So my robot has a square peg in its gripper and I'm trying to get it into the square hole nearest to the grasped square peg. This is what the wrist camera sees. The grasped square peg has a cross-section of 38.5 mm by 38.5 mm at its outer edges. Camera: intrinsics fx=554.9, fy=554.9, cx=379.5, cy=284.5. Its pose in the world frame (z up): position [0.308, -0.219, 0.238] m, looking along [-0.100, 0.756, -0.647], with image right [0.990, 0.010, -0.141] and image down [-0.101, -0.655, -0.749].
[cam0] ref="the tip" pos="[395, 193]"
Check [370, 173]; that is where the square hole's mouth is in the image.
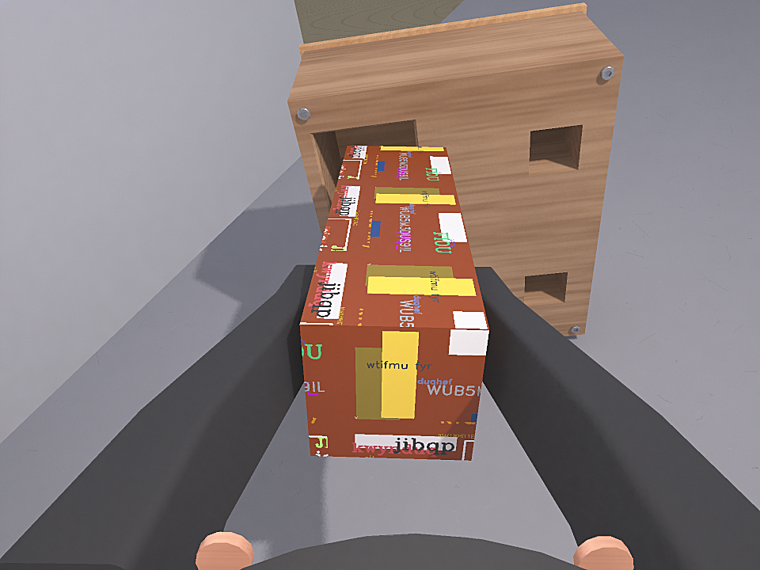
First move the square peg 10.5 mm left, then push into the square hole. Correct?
No. Tilt the square peg's tail end 10° away from the camera, pivoting on its tip. Twist it 8° counterclockwise, as seen from its tail end. Then make that move, and push it straight in.

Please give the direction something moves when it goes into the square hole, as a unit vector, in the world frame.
[0.00, 1.00, 0.00]

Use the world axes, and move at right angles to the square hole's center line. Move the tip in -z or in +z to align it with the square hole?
+z

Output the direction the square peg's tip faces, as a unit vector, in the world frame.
[0.00, 0.99, -0.17]

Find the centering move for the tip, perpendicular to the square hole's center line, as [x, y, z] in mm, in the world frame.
[-10.5, 0.0, 0.9]

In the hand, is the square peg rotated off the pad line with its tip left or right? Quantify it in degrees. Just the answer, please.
right, 1°
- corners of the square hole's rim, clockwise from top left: [312, 135], [413, 122], [423, 208], [332, 218]
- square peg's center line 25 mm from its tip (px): [395, 218]
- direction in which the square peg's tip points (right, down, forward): [0.03, -0.52, 0.86]
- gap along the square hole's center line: 16.6 mm
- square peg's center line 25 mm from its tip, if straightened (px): [396, 228]
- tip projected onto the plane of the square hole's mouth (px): [394, 172]
